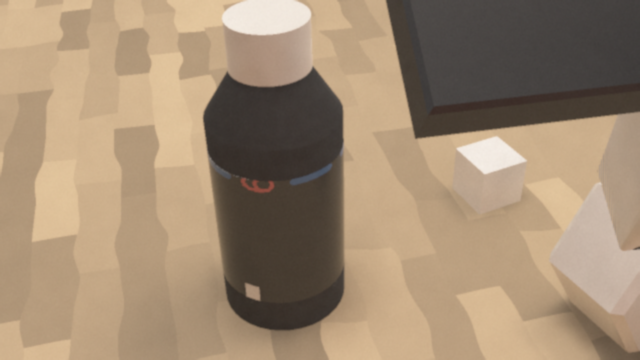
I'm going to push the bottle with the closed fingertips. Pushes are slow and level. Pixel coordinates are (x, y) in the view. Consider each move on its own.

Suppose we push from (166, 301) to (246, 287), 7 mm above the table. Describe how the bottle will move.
It slides along, and stays upright.

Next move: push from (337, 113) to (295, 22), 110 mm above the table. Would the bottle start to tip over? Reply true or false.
true

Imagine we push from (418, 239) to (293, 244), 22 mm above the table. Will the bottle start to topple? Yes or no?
No

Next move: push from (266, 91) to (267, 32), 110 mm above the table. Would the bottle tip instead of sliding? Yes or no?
Yes

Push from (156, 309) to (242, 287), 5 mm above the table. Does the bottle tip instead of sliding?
No
